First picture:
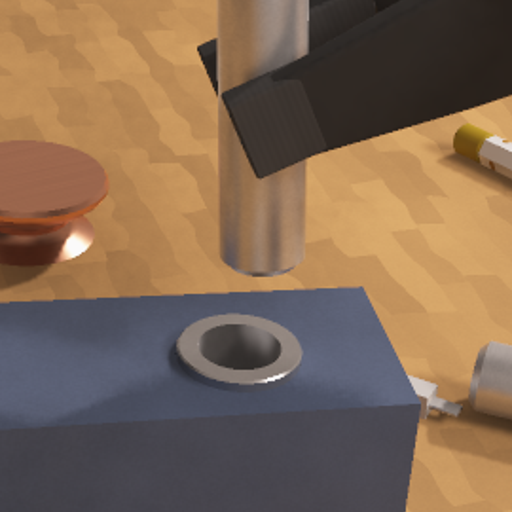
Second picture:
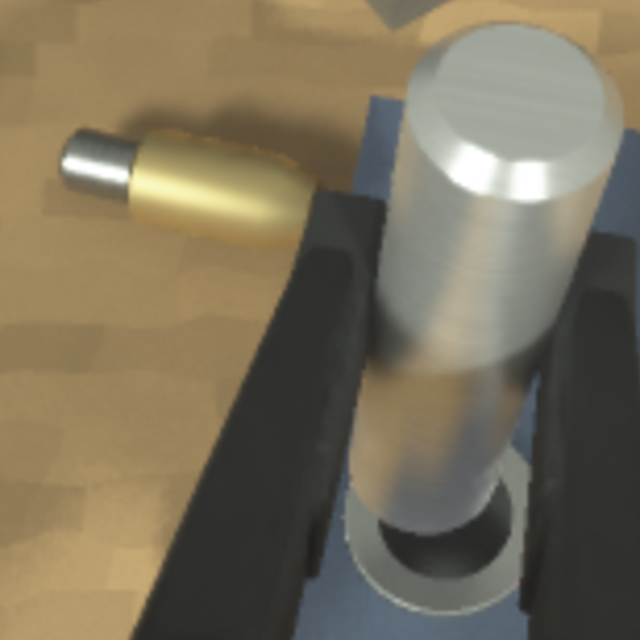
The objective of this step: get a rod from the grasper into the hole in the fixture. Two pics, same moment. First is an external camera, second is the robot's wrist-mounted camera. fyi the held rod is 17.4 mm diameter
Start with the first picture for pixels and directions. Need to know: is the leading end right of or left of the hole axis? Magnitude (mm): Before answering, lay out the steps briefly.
Leading end at [262, 262], hole at [239, 346]
Gap along the axis ≈ 21.7 mm
Pushed straight in, it lands at [254, 352]
Its miss has a component of 15.0 px right
Scale that way ≈ 4.81 px/mm
Offset = 15.0 / 4.81 = 3.1 mm
Answer: 3.1 mm right
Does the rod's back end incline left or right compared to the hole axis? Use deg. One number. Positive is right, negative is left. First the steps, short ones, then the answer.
Leading end at [262, 262]
50 mm back along its center line: [262, 24]
If it were straight, that would be at [283, 32]
The difference has a component of 21.3 px left
At about 5.31 px/mm, that's 21.3 / 5.31 = 4.0 mm
Its back end leans asin(4.0 / 50) = 5° that way, so its leading end points right
Answer: -5
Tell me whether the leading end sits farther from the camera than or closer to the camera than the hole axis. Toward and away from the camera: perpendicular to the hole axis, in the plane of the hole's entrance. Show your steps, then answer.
The first picture: leading end at [262, 262], hole at [239, 346]
The second picture: leading end at [422, 469], hole at [445, 513]
Let g be the gap along the axis, d the offset away from the first picture's camera, and s the offset to the right in the first picture
s ≈ 3.1 mm
In the first picture it looks 17.1 mm out along the axis: 0.84 g + 0.54 d = 17.1
In the second picture it looks -2.9 mm across the axis (right is positive): 0.94 d - 0.35 s = -2.9
Solving: g = 21.6 mm, d = -1.9 mm
Answer: closer
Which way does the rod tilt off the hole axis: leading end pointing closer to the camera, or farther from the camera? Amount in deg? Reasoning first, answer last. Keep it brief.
Leading end at [262, 262]
50 mm back along its center line: [262, 24]
If it were straight, that would be at [283, 32]
The difference has a component of 7.6 px farther from the camera
At about 1.98 px/mm, that's 7.6 / 1.98 = 3.8 mm
Its back end leans asin(3.8 / 50) = 4° that way, so its leading end points closer to the camera
Answer: 4° closer
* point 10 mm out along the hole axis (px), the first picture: [243, 305]
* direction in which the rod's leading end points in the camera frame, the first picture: [-0.01, 0.92, 0.40]
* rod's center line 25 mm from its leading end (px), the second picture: [446, 373]
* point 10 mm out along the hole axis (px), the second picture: [446, 486]
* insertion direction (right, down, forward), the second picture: [-0.02, 0.48, 0.88]
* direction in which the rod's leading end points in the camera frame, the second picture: [-0.12, 0.52, 0.85]
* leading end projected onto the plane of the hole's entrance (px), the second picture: [421, 529]
